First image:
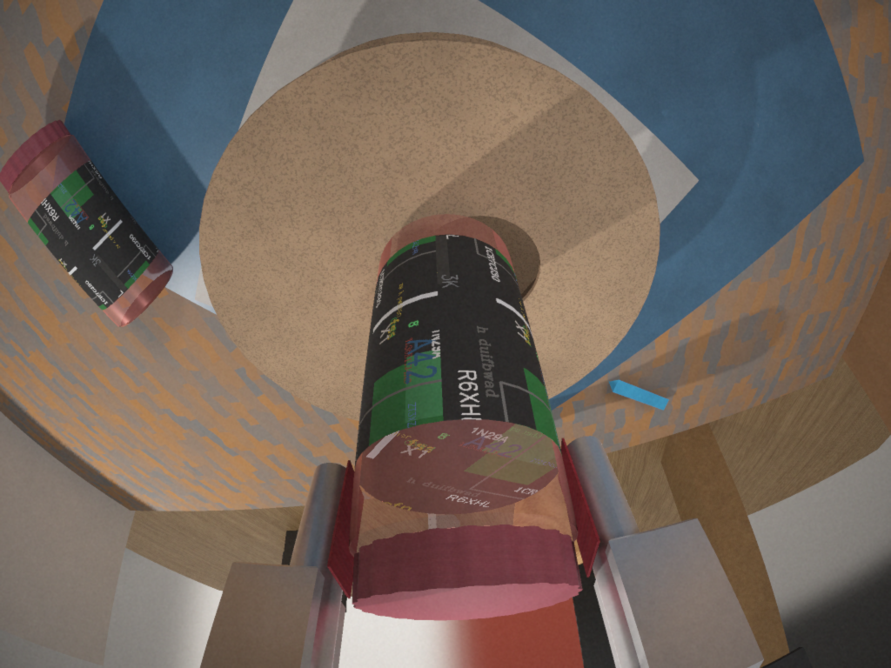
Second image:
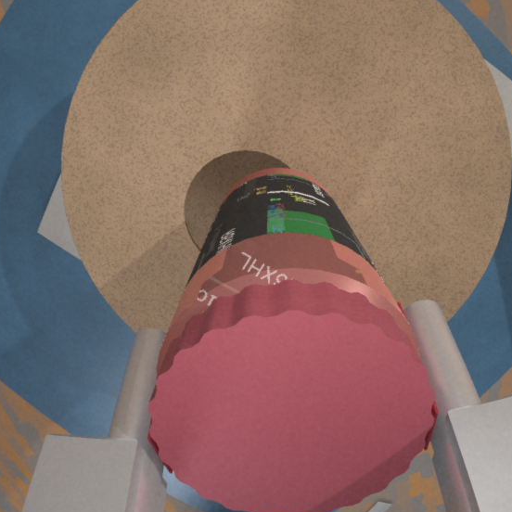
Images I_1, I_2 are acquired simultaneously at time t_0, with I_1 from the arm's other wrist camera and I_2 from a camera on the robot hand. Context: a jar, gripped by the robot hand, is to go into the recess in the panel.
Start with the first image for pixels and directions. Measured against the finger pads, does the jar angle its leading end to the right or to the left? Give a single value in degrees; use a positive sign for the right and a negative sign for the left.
1
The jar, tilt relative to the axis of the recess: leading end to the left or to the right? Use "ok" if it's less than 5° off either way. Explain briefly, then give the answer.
Leading end at (445, 270)
50 mm back along its center line: (451, 356)
If it were straight, that would be at (453, 356)
The difference has a component of 2.4 px to the left
At about 2.97 px/mm, that's 2.4 / 2.97 = 0.8 mm
Its back end leans asin(0.8 / 50) = 1° that way, so its leading end points to the right
=> ok
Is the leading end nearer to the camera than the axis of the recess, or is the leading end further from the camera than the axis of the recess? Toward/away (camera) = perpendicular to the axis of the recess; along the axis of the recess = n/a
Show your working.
The first image: leading end at (445, 270), recess at (476, 273)
The second image: leading end at (278, 228), recess at (246, 213)
Let g be the gap along the axis, d the offset away from the first image's camera, and s the offset to the right in the first image
s ≈ -13.4 mm
In the first image it looks -4.0 mm out along the axis: 0.59 g + 0.8 d + 0.05 s = -4.0
In the second image it looks 3.1 mm out along the axis: 0.27 g - 0.89 d + 0.38 s = 3.1
Solving: g = 4.8 mm, d = -7.7 mm
=> Nearer
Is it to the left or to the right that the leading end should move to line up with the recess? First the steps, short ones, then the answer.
Leading end at (445, 270), recess at (476, 273)
Gap along the axis ≈ 4.9 mm
Pushed straight in, it lands at (444, 263)
Its miss has a component of 30.5 px to the left
Scale that way ≈ 2.27 px/mm
Offset = 30.5 / 2.27 = 13.4 mm
=> Right
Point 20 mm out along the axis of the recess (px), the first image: (482, 301)
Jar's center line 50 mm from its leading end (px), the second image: (281, 270)
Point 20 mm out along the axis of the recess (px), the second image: (243, 226)
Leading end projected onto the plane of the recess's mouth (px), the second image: (277, 225)
